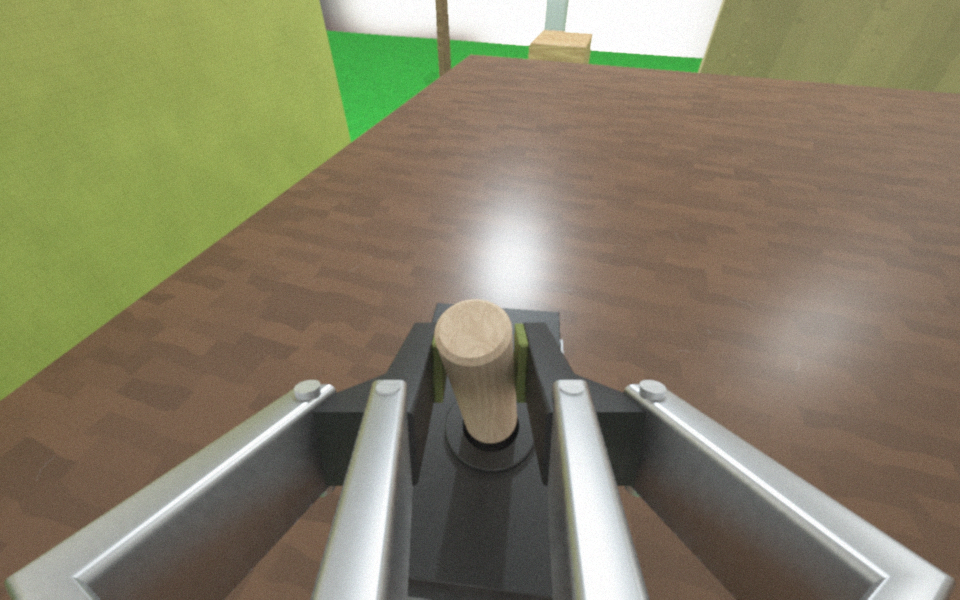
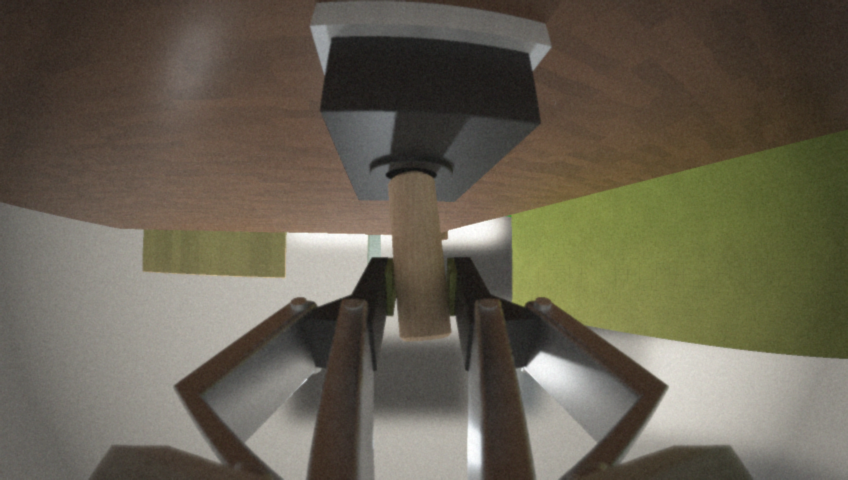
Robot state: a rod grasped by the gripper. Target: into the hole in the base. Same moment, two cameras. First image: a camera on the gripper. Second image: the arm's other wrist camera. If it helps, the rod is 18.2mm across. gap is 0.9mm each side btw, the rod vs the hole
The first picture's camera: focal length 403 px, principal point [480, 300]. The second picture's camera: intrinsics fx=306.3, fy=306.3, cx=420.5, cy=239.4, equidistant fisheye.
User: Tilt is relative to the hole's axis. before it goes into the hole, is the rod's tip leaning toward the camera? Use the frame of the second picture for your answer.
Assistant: no
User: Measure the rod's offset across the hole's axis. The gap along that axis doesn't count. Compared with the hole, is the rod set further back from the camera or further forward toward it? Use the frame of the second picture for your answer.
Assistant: Further back
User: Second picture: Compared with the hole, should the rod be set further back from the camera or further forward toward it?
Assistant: Further forward
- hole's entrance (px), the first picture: [490, 424]
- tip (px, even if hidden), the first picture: [490, 417]
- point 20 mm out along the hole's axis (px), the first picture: [492, 392]
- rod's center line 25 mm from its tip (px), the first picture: [484, 389]
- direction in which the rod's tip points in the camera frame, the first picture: [0.09, 0.58, 0.81]
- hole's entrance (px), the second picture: [411, 175]
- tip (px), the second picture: [411, 180]
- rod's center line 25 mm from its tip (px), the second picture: [416, 242]
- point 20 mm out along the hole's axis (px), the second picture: [410, 226]
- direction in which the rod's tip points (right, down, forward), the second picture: [-0.09, -0.96, 0.26]
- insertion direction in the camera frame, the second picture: [0.00, -1.00, 0.08]
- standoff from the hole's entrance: 1.7 mm
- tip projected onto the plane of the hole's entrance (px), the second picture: [411, 176]
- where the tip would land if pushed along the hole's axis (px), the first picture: [490, 420]
